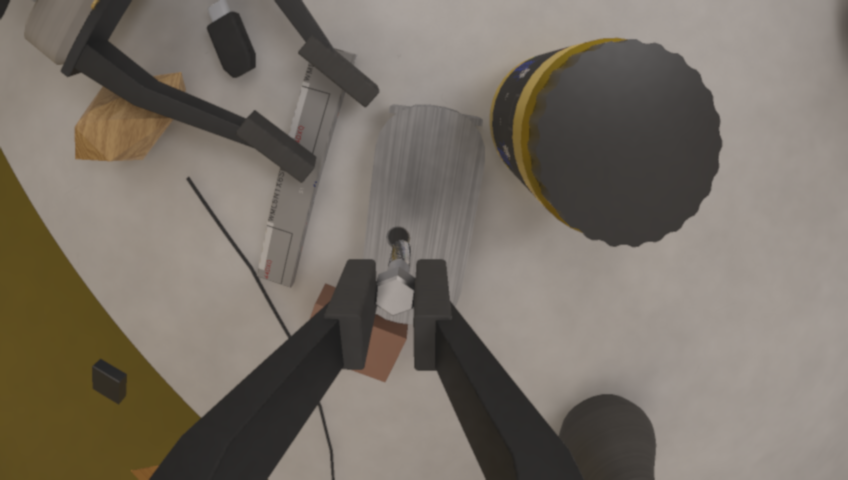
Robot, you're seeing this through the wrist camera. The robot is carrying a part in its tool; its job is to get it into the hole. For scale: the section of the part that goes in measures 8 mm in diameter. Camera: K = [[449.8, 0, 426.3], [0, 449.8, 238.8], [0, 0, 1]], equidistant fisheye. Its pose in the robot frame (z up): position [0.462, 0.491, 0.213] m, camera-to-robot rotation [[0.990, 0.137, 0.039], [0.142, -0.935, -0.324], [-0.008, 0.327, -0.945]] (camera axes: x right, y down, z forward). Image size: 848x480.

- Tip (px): (401,249)
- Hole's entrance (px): (398,237)
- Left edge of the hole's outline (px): (387,235)
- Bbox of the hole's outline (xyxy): [387, 227, 408, 247]
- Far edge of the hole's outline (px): (396,247)
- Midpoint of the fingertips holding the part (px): (396,282)
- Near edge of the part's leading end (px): (403,240)
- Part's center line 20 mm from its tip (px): (398,270)
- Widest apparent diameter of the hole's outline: 21 px
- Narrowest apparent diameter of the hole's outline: 20 px
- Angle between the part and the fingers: 0°
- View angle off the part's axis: 21°
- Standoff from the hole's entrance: 22.3 mm
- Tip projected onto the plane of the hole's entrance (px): (404,231)
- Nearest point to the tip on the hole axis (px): (394,256)
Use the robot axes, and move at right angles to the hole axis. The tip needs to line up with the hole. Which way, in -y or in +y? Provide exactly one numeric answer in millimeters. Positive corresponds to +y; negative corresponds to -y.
-3.2
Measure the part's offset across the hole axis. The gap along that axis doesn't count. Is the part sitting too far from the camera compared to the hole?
No
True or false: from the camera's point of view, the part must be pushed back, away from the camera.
True
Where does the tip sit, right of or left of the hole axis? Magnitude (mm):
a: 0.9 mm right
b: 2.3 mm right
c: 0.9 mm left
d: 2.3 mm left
b
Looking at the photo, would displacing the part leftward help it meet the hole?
Yes
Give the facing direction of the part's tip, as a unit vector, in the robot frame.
[-0.01, 0.01, -1.00]
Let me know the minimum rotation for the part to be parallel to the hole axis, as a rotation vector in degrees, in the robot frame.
[-1, -1, 0]
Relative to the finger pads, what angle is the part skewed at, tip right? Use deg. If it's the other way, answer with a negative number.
0
